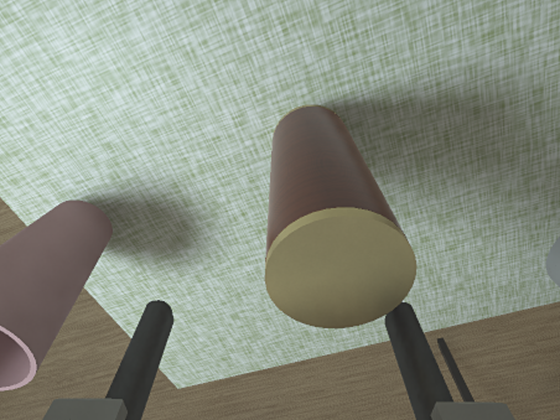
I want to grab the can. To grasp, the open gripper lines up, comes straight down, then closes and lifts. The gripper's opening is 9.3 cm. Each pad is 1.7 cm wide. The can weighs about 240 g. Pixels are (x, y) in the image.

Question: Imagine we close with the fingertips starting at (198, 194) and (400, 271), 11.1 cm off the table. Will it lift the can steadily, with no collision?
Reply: Yes.
